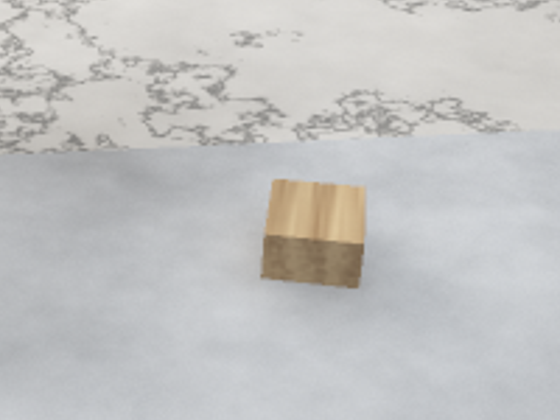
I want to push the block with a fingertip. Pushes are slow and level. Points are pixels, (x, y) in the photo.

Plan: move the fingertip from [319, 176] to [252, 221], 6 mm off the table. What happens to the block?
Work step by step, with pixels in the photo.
In the photo, it goes mostly left.
The center of mass is at [314, 231]. Projected to the push's height, it's at [313, 239].
The push's line passes above the center of mass.
Pushing left, above the center of mass, turns it counterclockwise.
Answer: It slides, and turns counterclockwise by about 40° (seen from above).
